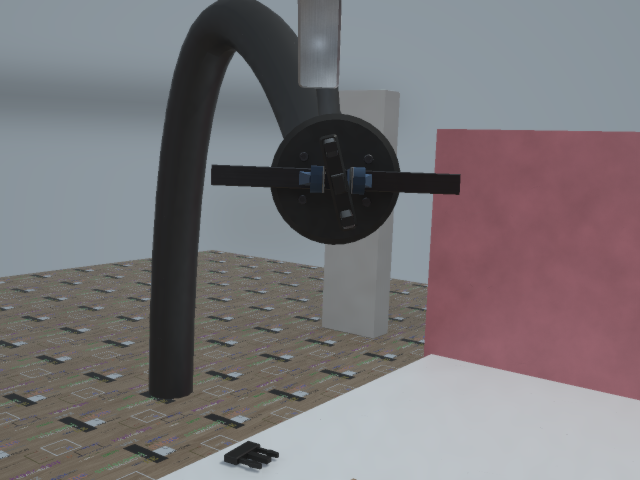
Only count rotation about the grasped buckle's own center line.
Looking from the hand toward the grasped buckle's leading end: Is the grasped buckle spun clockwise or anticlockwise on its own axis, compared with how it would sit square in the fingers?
Clockwise

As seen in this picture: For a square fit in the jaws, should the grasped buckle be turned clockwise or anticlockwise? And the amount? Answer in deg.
Clockwise, 15 degrees

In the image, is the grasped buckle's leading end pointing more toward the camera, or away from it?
Toward
